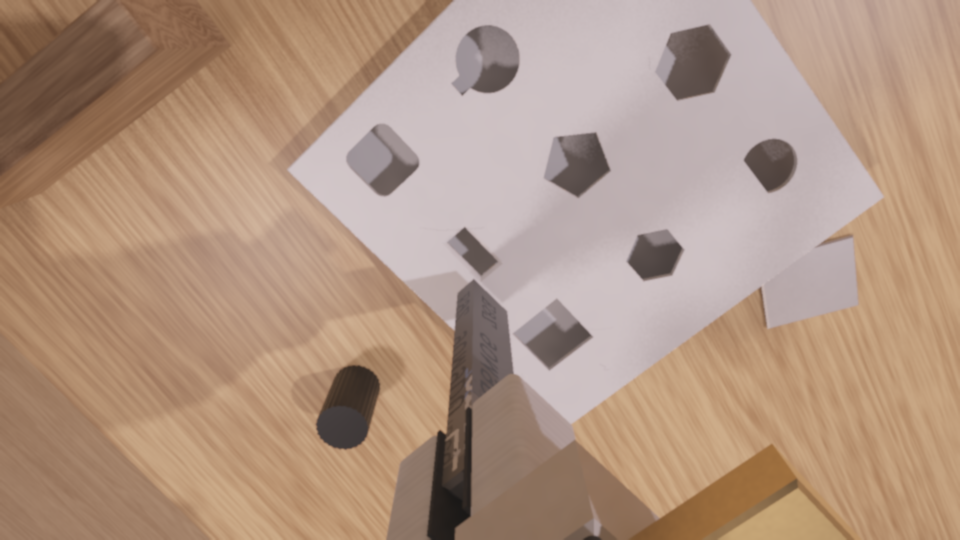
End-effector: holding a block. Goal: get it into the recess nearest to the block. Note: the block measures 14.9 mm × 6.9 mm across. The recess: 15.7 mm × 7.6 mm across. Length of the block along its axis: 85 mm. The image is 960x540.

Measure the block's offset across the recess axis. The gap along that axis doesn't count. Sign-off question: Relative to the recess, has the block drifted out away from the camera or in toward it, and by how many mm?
Out away from the camera, 12 mm
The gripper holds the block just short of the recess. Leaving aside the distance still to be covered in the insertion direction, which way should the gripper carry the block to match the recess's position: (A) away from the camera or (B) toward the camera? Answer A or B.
B
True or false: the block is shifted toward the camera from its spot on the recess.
False
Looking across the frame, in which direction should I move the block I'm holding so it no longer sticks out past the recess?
To the left.
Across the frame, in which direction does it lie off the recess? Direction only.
right
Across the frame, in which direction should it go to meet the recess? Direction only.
left
